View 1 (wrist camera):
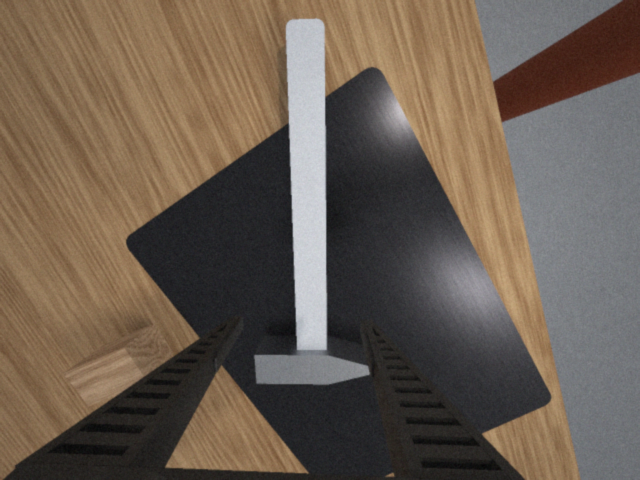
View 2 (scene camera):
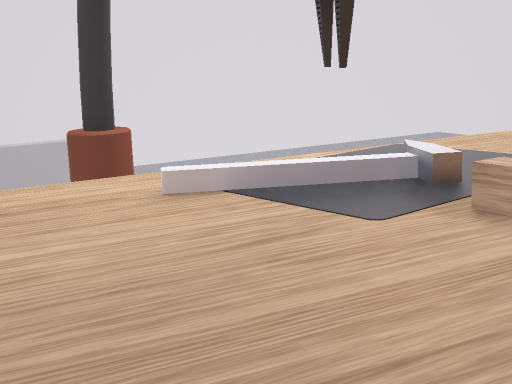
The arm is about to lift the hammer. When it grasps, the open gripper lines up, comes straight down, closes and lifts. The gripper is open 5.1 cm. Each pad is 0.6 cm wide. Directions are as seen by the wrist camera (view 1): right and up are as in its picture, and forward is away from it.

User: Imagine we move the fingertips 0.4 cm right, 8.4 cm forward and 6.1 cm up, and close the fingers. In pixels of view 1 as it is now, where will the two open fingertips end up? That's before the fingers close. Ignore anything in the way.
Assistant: (281, 207) and (347, 208)

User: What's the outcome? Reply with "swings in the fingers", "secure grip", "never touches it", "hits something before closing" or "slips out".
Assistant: swings in the fingers
